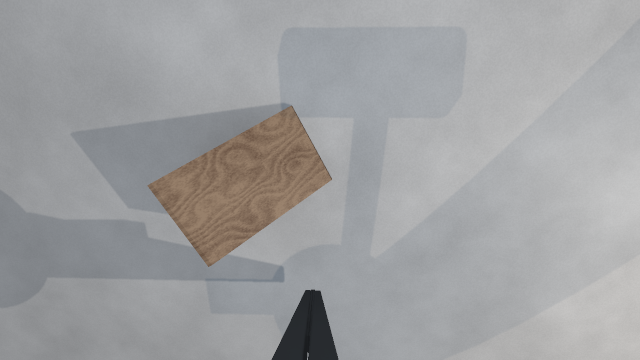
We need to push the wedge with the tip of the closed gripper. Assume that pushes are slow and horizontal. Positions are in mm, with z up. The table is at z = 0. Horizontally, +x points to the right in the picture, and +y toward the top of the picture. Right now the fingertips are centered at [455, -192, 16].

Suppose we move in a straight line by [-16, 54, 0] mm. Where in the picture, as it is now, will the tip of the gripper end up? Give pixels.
[279, 204]

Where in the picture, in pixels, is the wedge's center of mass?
[241, 185]

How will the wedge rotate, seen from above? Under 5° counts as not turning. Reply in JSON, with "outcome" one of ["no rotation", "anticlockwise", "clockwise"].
{"outcome": "anticlockwise"}

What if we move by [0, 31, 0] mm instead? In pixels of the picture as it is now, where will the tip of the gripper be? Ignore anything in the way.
[312, 245]
